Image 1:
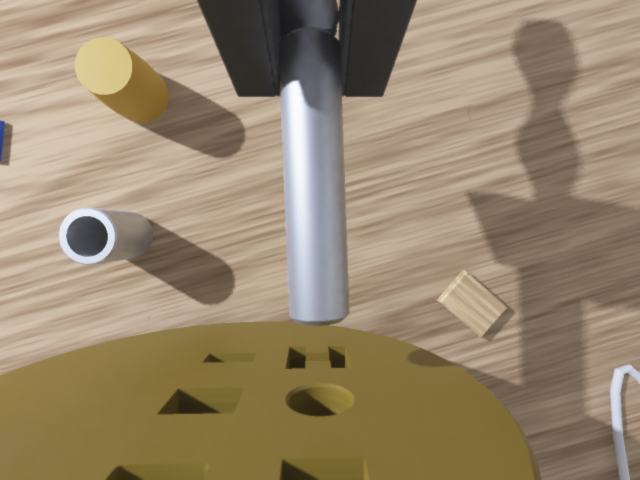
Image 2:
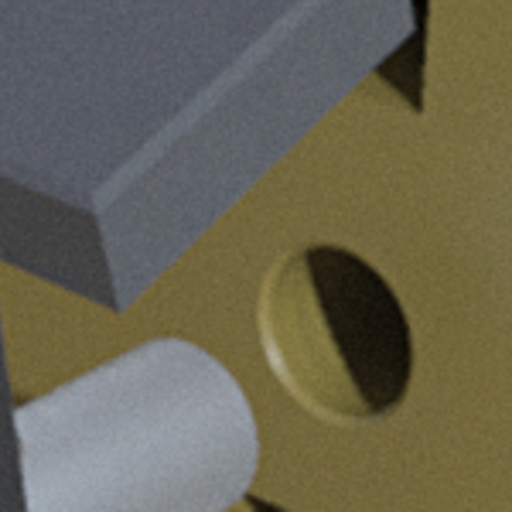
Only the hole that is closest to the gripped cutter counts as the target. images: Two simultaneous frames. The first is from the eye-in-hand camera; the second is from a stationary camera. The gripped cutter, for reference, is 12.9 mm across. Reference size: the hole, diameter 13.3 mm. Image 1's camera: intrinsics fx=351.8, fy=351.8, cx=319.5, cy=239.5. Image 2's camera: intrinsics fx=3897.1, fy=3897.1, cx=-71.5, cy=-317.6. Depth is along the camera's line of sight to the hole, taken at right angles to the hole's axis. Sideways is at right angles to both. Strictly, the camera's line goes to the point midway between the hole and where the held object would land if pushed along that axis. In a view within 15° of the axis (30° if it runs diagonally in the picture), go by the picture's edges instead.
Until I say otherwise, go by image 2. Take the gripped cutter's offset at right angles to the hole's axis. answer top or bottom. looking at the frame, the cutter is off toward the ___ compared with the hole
bottom
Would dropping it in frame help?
No
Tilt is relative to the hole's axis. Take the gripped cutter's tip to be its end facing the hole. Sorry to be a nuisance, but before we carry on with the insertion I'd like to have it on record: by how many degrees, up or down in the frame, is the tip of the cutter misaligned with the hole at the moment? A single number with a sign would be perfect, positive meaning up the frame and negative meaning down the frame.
+2°
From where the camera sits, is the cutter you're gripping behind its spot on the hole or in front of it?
Behind
